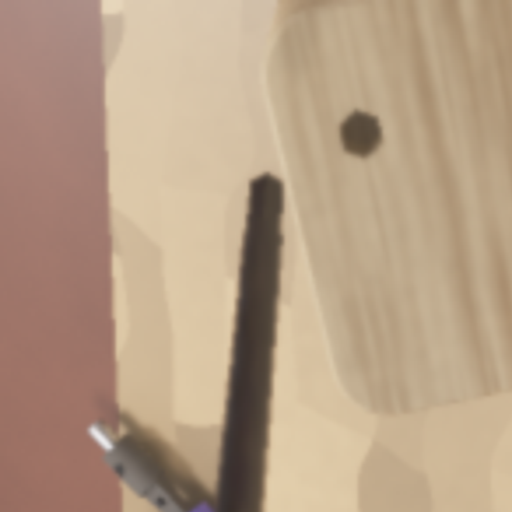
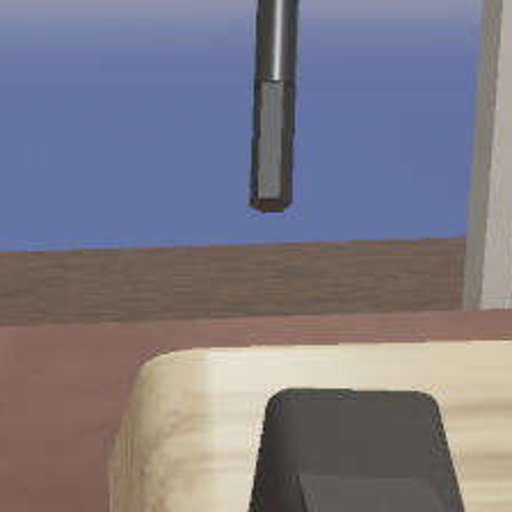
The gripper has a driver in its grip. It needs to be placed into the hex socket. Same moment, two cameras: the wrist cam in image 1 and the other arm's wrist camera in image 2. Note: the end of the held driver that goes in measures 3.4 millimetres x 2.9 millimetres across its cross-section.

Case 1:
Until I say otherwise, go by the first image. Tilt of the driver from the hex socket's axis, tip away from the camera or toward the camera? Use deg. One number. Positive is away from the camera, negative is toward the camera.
-5
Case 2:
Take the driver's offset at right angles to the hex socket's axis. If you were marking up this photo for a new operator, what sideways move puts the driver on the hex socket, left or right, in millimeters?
Right, 7 mm
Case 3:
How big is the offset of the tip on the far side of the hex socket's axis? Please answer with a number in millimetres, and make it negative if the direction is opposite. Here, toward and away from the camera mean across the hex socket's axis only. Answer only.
3
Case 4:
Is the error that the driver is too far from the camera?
Yes
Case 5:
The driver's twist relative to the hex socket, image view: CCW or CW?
CW
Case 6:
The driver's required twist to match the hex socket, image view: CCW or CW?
CCW
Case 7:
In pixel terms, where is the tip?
(267, 190)
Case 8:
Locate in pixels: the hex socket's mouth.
(361, 134)
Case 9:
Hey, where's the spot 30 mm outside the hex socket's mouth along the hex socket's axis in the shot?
(349, 242)
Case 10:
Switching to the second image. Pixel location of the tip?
(270, 207)
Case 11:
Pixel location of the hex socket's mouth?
(265, 370)
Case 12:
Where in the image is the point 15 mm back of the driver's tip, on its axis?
(276, 31)
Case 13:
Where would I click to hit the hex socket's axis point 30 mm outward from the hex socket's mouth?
(246, 30)
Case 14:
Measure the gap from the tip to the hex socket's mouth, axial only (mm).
11 mm
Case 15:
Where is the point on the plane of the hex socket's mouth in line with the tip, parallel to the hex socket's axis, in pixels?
(278, 343)
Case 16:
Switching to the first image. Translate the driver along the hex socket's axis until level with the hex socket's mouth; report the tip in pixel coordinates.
(275, 152)
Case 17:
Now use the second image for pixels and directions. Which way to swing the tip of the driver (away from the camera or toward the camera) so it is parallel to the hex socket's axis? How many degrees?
away, 1°
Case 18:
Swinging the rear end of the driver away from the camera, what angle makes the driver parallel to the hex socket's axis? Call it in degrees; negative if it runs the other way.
-1
